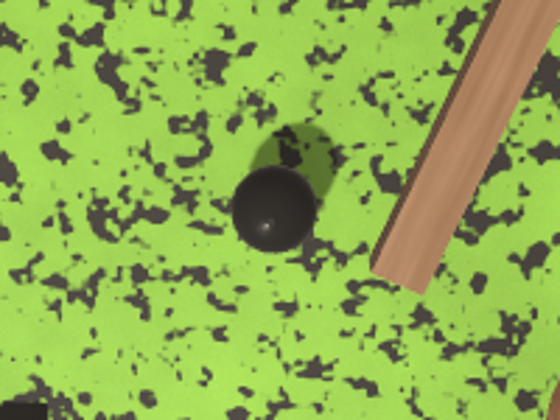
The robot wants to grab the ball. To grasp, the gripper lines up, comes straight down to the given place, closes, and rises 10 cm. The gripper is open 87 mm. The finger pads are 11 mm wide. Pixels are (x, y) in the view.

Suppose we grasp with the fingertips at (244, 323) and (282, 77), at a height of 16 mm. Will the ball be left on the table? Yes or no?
No
